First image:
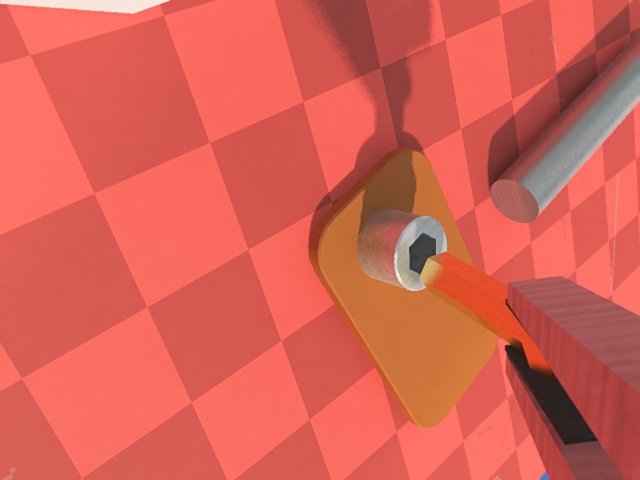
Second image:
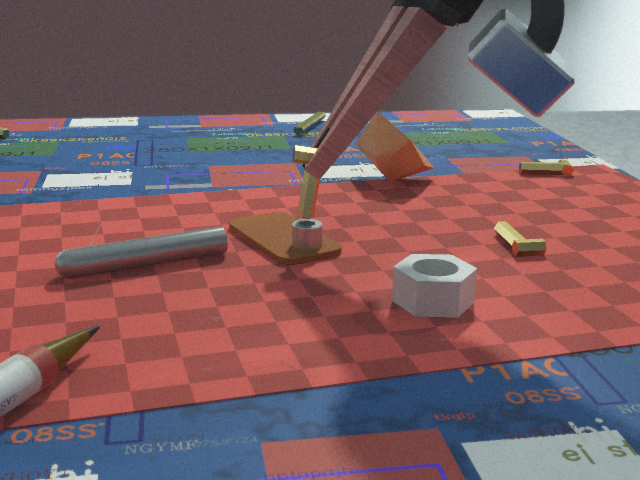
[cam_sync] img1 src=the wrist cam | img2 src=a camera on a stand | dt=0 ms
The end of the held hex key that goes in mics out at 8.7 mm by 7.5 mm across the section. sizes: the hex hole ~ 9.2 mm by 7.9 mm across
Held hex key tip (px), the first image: [434, 270]
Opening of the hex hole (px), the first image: [422, 254]
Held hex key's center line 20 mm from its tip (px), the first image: [508, 314]
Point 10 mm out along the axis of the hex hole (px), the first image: [462, 264]
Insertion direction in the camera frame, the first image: [-0.61, -0.17, 0.77]
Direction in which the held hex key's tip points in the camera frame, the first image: [-0.49, -0.34, 0.80]
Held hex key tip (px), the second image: [305, 217]
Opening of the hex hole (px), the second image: [307, 223]
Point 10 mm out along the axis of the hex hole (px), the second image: [307, 204]
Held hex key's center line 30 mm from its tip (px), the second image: [314, 159]
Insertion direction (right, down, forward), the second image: [-0.01, 0.94, 0.34]
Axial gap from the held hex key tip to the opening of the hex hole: 2 mm
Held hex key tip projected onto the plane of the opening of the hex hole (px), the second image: [305, 221]
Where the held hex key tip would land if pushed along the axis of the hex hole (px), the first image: [426, 267]
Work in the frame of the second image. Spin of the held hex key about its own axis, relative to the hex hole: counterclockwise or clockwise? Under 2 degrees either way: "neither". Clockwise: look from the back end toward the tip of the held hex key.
Clockwise
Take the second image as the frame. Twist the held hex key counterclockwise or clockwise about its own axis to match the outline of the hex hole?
Counterclockwise
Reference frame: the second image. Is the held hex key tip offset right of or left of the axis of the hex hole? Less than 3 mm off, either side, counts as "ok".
ok
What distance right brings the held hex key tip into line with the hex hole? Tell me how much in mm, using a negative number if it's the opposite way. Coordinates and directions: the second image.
+1
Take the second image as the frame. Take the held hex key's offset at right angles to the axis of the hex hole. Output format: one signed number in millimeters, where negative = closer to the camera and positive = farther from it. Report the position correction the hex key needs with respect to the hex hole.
-3
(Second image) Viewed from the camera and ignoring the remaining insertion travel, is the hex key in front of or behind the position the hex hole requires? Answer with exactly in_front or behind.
behind
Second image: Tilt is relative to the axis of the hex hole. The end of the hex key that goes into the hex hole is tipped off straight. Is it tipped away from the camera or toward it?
toward
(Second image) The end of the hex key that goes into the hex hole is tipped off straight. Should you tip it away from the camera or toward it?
away
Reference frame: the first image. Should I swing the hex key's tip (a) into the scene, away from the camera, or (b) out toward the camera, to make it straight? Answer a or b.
b
